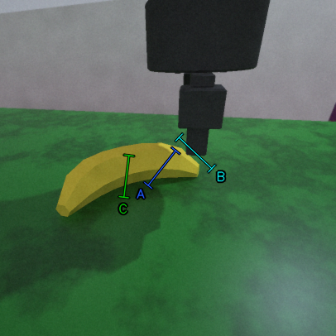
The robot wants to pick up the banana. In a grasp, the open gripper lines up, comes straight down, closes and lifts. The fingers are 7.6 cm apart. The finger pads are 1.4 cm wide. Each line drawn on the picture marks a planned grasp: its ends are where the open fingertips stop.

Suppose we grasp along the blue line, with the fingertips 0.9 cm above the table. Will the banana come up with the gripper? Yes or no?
Yes
